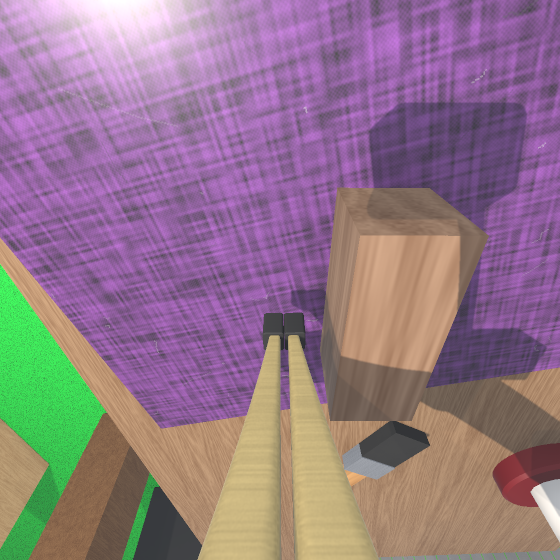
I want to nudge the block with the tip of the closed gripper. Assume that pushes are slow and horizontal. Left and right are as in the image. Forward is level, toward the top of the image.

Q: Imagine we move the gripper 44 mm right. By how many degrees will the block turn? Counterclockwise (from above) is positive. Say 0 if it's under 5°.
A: 0

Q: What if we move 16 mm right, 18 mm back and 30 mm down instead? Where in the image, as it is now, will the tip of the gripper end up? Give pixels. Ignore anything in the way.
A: [308, 310]

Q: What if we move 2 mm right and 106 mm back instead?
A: [286, 434]
